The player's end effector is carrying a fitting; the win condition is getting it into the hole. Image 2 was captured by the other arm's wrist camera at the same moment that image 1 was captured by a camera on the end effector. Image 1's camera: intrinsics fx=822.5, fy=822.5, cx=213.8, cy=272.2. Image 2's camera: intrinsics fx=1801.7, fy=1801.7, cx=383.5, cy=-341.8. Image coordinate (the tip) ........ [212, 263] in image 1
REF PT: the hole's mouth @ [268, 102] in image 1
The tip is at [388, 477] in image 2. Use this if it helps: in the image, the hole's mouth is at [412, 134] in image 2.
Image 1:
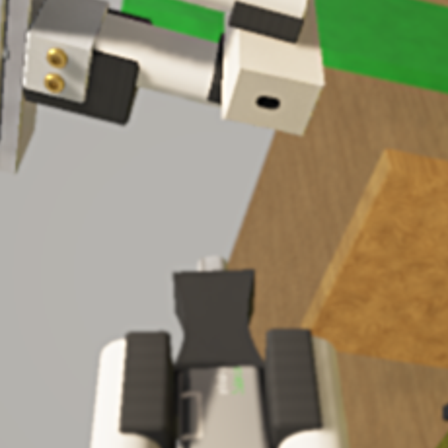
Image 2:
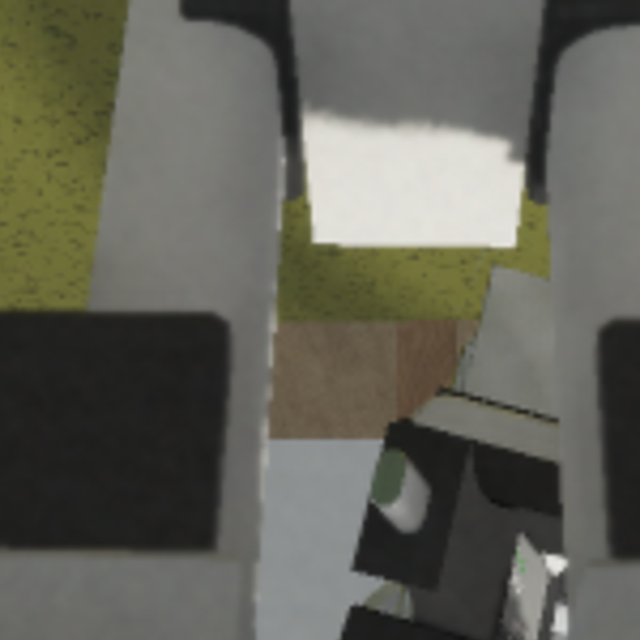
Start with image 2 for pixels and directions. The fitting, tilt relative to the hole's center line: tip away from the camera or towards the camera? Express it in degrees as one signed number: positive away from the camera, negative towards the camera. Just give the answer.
1
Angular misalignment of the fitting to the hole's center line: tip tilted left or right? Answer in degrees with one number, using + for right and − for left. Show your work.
Tip at [388, 477]
50 mm back along its center line: [491, 594]
If it were straight, that would be at [391, 593]
The difference has a component of 99.1 px right
At about 8.03 px/mm, that's 99.1 / 8.03 = 12.3 mm
Its rear end leans asin(12.3 / 50) = 14° that way, so its tip points left
=> -14
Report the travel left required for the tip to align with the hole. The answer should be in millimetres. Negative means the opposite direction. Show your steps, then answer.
Tip at [388, 477], hole at [412, 134]
Gap along the axis ≈ 55.3 mm
Pushed straight in, it lands at [382, 277]
Its miss has a component of 30.6 px left
Scale that way ≈ 12.17 px/mm
Offset = 30.6 / 12.17 = 2.5 mm
=> -2.5
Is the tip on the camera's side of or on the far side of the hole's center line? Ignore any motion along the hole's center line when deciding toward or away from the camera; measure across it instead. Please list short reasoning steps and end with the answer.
Image 2: tip at [388, 477], hole at [412, 134]
Image 1: tip at [212, 263], hole at [268, 102]
Let g be the gap along the axis, d the offset away from image 2's camera, and s the offset to the right in image 2
s ≈ -2.5 mm
In image 2 it looks 34.4 mm out along the axis: 0.42 g - 0.91 d - 0.02 s = 34.4
In image 1 it looks 31.1 mm out along the axis: 0.59 g + 0.27 d - 0.76 s = 31.1
Solving: g = 55.1 mm, d = -12.3 mm
=> Camera's side
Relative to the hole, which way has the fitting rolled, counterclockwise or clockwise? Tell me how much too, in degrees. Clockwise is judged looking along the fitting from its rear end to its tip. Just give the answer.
15° counterclockwise
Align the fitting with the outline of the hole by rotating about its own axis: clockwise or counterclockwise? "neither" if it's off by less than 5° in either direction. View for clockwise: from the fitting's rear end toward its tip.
Clockwise
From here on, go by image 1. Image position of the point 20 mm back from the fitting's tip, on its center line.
[215, 323]
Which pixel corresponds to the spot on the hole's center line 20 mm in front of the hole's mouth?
[270, 154]
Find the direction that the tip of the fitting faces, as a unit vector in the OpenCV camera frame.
[-0.03, -0.55, 0.83]
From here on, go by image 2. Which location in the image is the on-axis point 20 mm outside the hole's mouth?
[411, 228]
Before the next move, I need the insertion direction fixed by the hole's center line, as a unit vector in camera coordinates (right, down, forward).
[-0.01, -0.64, -0.77]
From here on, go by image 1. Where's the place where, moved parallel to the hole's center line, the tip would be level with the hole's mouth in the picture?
[217, 99]
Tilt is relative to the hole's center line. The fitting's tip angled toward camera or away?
away
